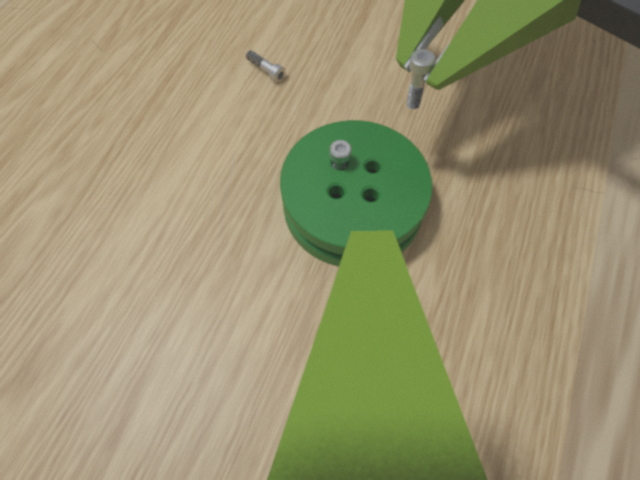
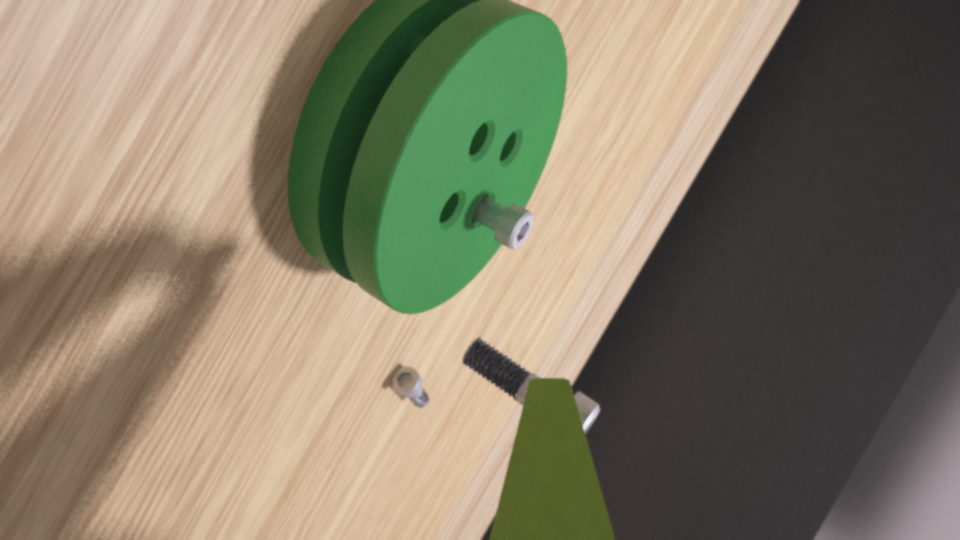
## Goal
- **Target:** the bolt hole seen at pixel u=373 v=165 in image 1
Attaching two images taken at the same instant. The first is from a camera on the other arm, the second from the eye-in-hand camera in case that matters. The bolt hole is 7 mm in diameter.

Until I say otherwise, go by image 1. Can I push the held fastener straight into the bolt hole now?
Not yet. Tilt the held fastener's tail end 3 degrees toward the camera, pivoting on its tip. Move the held fastener 11.6 mm left and 19.6 mm toward the camera. Then push it straight in.
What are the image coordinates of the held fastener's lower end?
(413, 104)
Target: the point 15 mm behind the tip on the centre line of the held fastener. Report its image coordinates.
(419, 76)
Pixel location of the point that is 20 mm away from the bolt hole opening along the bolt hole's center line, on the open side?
(377, 137)
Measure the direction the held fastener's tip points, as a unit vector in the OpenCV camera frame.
[0.03, 0.48, 0.87]
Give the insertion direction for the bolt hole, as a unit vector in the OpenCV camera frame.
[0.00, 0.44, 0.90]
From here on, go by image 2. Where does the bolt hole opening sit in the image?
(452, 210)
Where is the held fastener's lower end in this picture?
(470, 349)
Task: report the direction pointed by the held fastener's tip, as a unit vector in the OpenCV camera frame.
[-0.80, -0.51, 0.31]
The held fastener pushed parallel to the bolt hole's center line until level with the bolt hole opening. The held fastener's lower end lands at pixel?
(383, 293)
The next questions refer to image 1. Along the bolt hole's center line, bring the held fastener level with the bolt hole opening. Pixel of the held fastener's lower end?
(405, 136)
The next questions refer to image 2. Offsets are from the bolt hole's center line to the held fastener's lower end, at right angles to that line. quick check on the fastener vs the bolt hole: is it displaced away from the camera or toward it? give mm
toward the camera, 7.8 mm
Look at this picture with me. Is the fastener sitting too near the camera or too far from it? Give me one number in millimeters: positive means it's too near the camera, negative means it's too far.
+7.8 mm
